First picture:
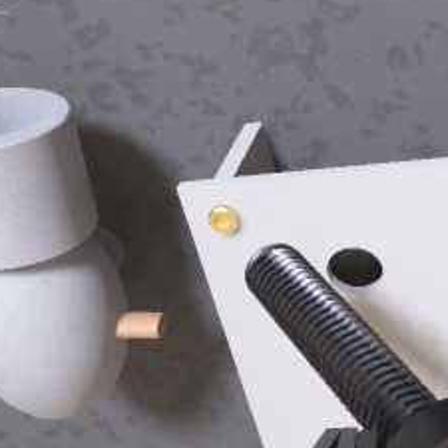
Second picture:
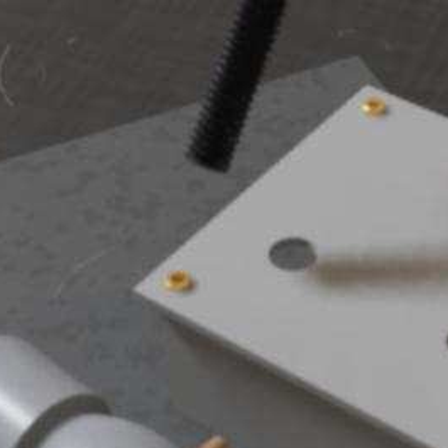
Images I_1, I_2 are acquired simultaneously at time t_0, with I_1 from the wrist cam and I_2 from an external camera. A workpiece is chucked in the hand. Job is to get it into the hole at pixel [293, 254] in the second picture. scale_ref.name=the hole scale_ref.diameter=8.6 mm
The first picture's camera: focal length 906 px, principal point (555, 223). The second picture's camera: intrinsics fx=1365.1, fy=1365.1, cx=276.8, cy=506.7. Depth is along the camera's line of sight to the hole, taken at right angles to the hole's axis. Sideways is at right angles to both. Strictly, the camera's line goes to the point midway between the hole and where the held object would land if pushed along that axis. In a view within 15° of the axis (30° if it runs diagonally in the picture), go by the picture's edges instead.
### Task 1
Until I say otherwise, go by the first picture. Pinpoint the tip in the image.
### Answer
(273, 269)
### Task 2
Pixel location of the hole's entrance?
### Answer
(355, 271)
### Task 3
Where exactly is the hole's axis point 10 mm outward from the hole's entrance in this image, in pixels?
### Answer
(345, 310)
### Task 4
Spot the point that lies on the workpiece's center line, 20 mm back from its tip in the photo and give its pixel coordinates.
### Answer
(342, 347)
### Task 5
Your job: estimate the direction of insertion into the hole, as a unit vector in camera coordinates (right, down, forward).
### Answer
[-0.05, -0.52, 0.85]
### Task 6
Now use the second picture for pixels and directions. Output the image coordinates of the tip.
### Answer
(206, 164)
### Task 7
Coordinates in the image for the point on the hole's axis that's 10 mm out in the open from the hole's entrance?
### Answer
(291, 208)
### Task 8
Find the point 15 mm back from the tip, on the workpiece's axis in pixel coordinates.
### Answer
(237, 75)
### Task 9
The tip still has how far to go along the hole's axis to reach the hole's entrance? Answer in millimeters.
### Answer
17.2 mm
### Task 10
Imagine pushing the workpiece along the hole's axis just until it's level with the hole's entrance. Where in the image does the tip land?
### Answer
(214, 244)
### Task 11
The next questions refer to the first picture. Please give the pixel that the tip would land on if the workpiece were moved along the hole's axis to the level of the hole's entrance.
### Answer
(298, 203)
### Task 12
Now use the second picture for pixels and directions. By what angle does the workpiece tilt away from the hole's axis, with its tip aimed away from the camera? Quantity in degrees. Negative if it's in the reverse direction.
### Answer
-26
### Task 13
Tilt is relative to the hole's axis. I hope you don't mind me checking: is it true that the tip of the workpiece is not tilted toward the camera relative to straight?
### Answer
No
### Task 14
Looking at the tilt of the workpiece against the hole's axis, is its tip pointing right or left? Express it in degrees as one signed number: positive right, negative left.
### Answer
-24
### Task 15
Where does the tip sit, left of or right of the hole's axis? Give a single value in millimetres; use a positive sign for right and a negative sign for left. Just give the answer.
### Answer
-13.5
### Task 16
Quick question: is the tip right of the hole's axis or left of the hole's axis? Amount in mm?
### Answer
13.5 mm left
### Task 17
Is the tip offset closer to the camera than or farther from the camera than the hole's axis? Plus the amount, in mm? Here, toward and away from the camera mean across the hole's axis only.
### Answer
3.7 mm farther
